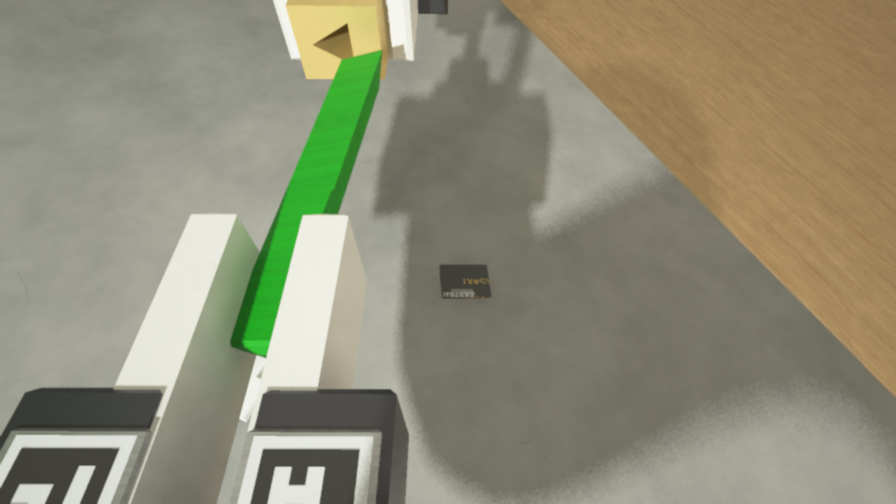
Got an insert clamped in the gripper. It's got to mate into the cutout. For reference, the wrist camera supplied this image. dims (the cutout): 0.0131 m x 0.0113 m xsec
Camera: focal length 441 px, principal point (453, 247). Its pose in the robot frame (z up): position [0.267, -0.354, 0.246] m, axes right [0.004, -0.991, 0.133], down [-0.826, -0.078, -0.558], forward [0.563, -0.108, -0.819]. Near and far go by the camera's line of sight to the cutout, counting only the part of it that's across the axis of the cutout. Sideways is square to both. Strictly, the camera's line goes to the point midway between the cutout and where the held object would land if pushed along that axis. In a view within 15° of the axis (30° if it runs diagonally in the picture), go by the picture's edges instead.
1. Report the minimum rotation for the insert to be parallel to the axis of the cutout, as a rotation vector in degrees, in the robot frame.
[0, 3, 6]
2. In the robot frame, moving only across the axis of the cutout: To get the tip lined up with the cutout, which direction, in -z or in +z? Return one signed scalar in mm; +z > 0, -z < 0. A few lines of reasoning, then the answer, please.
Move right ≈ -9.0 mm, along [0.00, -0.97, -0.25]
Move away from the camera ≈ 3.7 mm, along [-0.02, 0.25, -0.97]
z: -9.0 × -0.25 + 3.7 × -0.97 = -1.3 mm
Final answer: -1.3
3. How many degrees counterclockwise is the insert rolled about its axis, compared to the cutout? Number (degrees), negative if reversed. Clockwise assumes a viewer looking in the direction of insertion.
-11
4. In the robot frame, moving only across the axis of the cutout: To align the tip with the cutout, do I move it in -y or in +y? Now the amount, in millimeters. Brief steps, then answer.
Move right ≈ -9.0 mm, along [0.00, -0.97, -0.25]
Move away from the camera ≈ 3.7 mm, along [-0.02, 0.25, -0.97]
y: -9.0 × -0.97 + 3.7 × 0.25 = 9.7 mm
Final answer: 9.7 mm +y
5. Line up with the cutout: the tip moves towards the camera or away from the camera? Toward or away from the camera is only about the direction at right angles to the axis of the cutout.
Away
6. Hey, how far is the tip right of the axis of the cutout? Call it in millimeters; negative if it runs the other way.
9.0
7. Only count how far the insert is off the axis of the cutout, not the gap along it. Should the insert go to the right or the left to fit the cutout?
It should go to the left.
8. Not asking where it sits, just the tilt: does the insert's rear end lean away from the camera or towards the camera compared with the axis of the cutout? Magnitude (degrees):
5° away
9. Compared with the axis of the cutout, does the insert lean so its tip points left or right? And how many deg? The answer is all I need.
5° right
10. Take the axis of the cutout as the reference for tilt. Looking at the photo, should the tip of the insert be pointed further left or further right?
It should be pointed further left.
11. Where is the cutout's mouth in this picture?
(338, 45)
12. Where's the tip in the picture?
(368, 64)
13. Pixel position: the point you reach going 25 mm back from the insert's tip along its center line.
(345, 127)
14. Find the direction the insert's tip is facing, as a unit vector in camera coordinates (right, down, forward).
[0.12, -0.83, 0.54]
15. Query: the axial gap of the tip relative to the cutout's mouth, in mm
9.8
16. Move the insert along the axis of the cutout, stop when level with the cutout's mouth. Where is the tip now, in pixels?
(372, 44)
